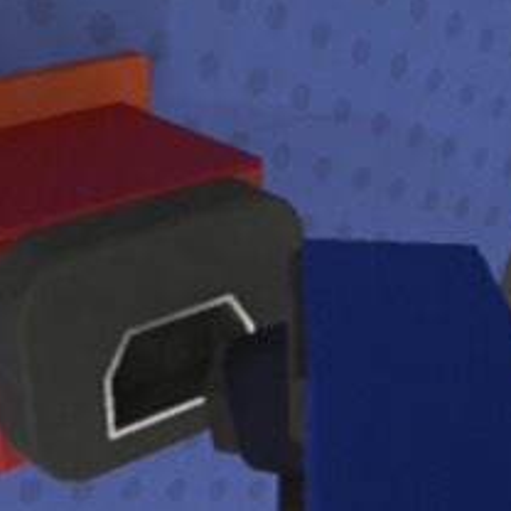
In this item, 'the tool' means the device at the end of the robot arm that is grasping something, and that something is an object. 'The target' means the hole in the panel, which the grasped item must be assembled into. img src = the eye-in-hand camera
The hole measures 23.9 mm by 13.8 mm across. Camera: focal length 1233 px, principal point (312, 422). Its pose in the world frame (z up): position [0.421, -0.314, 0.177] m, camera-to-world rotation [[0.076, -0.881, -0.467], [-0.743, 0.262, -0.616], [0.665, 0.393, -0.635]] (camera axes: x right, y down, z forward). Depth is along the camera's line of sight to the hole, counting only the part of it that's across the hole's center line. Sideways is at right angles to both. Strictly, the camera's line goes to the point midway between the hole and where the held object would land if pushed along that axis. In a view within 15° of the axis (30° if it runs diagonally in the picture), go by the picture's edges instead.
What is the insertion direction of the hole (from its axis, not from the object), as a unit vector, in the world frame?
[0.00, 0.00, -1.00]

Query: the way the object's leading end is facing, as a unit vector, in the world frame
[-0.34, -0.02, -0.94]

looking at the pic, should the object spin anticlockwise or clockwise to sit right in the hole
anticlockwise

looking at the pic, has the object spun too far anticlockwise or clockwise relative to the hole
clockwise

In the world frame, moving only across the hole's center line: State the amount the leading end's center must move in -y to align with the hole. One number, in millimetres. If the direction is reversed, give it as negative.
-6.4

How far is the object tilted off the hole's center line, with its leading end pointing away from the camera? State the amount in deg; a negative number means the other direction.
13.3

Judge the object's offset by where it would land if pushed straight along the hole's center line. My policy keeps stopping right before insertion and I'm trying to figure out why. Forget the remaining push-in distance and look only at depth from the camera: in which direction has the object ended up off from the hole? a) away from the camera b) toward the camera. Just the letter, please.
a

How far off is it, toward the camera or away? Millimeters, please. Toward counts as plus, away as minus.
-4.9 mm

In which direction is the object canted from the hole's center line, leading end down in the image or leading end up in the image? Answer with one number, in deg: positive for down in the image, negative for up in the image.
15.2

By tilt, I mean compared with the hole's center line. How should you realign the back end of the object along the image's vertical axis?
Tilt it down

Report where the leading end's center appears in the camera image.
(271, 378)

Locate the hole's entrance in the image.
(182, 361)

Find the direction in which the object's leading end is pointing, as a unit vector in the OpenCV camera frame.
[-0.64, -0.07, 0.77]

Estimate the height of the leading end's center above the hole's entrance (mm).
11.6 mm

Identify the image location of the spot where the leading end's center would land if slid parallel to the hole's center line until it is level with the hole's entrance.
(219, 348)
